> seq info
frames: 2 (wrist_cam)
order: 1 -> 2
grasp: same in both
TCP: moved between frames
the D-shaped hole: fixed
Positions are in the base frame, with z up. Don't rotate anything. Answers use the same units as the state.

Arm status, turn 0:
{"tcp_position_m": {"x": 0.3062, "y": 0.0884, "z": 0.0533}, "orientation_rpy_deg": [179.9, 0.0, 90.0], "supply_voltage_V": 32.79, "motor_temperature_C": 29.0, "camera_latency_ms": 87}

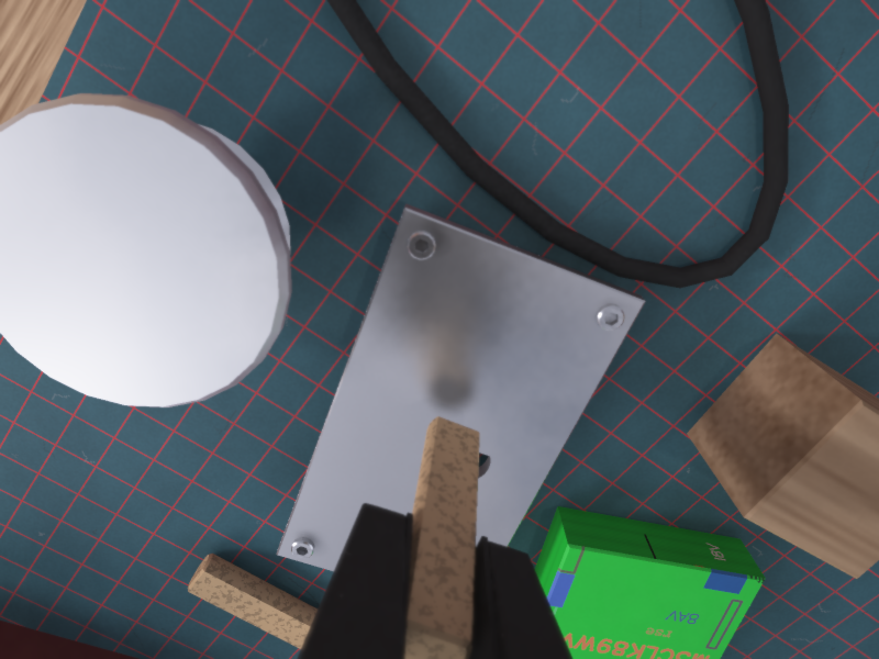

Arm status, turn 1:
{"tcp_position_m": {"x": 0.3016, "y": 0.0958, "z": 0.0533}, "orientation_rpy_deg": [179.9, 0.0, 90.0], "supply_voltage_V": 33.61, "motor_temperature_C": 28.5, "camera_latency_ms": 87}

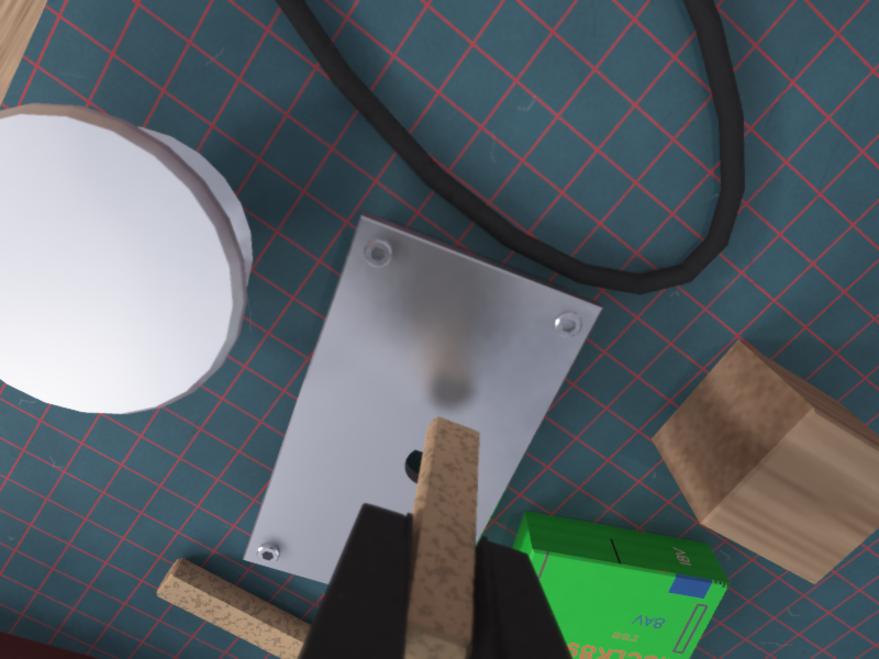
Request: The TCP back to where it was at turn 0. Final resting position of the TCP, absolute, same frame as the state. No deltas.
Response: {"x": 0.3062, "y": 0.0884, "z": 0.0533}

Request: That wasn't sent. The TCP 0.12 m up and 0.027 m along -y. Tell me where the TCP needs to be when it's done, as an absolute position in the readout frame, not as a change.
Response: {"x": 0.3016, "y": 0.0688, "z": 0.1733}

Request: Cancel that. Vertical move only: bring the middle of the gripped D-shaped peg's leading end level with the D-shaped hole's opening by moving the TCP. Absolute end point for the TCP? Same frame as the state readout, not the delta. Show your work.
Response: Now at {"x": 0.3016, "y": 0.0958, "z": 0.0533}
Move by {"x": 0.0000, "y": 0.0000, "z": -0.0090}
x: 0.3016 + 0.0000 = 0.3016
y: 0.0958 + 0.0000 = 0.0958
z: 0.0533 - 0.0090 = 0.0443
Answer: {"x": 0.3016, "y": 0.0958, "z": 0.0443}
